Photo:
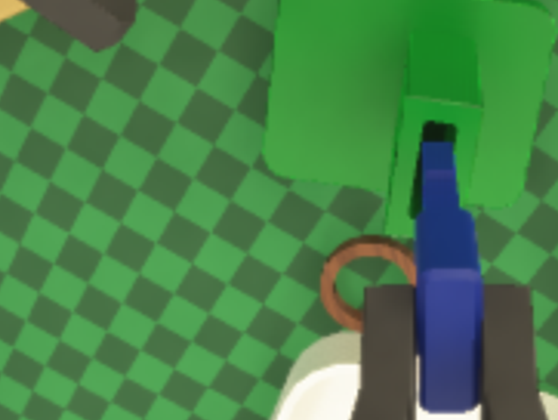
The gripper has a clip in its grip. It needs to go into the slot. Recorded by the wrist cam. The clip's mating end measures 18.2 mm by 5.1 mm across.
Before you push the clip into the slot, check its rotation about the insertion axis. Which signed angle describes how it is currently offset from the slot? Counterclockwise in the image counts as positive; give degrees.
+9°

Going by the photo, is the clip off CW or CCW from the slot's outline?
It's off 9° CCW.

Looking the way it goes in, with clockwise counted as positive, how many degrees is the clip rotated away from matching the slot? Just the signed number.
-9

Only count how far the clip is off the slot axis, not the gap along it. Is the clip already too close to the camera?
Yes

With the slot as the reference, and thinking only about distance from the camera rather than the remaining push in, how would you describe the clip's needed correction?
Further from the camera

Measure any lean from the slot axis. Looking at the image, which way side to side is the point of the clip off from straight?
Left

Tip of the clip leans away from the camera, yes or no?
No
